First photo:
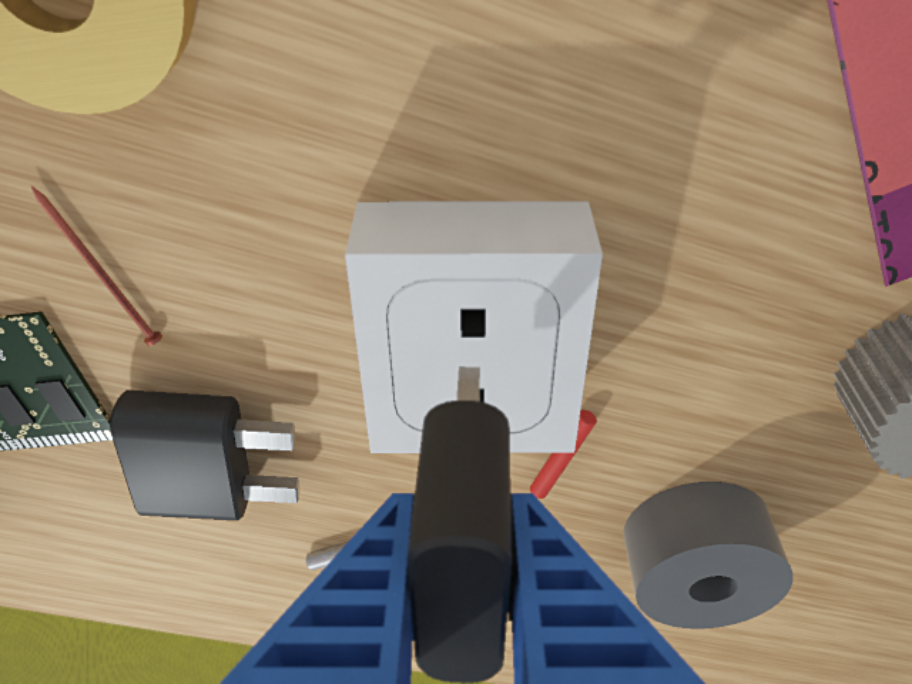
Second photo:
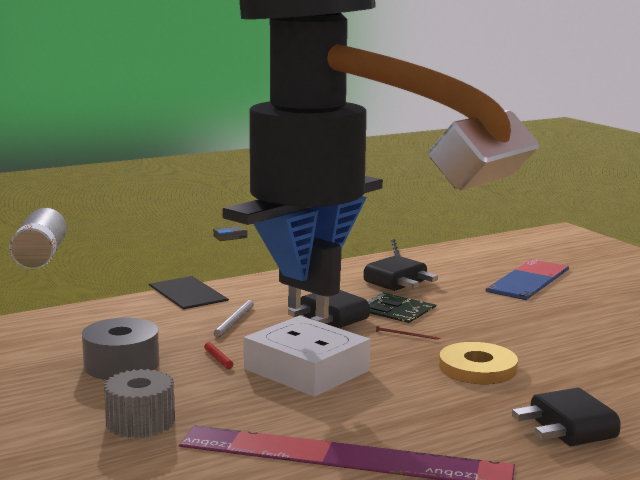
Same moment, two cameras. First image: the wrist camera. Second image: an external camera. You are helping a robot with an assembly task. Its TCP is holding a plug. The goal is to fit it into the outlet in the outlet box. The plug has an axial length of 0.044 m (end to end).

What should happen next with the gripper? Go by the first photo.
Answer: Swing the plug's tail end 2° to the right, pivoting on its tip. Move the plug 0.9 mm to the right and 0.7 mm nearer to the camera. Then push it straight in.
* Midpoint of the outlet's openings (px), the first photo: [472, 363]
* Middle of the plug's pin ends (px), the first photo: [469, 418]
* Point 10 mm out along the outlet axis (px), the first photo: [473, 395]
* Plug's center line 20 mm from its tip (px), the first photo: [465, 498]
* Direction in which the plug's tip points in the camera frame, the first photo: [0.04, -0.64, 0.76]
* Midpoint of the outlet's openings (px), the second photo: [307, 338]
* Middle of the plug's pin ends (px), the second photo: [307, 312]
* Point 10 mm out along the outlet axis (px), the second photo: [307, 322]
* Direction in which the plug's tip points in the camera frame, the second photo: [-0.04, 0.97, 0.25]
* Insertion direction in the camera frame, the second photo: [-0.01, 0.96, 0.28]
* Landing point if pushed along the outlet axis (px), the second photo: [307, 337]
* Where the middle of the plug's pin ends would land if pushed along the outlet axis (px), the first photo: [468, 366]
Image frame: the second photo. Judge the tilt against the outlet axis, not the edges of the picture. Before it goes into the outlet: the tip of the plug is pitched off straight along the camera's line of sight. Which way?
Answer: Toward the lens
